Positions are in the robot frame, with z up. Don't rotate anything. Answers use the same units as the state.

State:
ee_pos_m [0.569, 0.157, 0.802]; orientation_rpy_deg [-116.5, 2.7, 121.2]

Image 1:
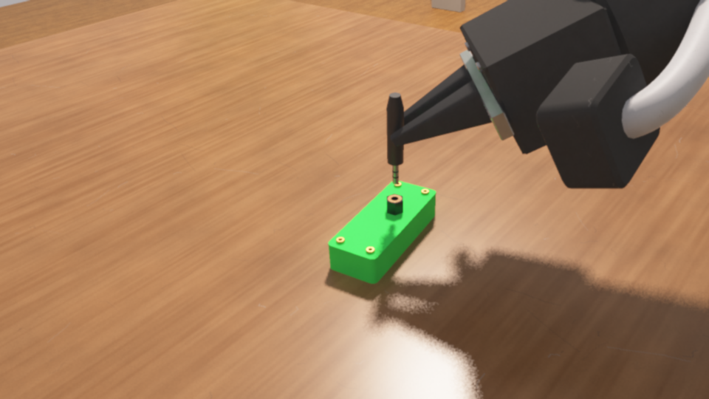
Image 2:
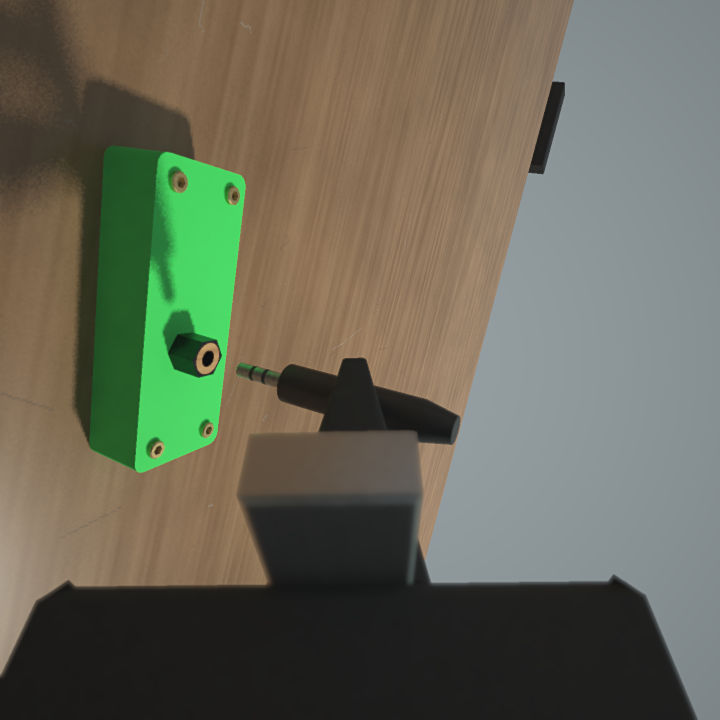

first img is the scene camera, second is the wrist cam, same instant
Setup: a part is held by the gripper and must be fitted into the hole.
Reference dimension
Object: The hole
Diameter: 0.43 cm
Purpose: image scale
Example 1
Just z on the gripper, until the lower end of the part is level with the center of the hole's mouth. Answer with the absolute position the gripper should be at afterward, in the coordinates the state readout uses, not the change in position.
[0.569, 0.157, 0.792]
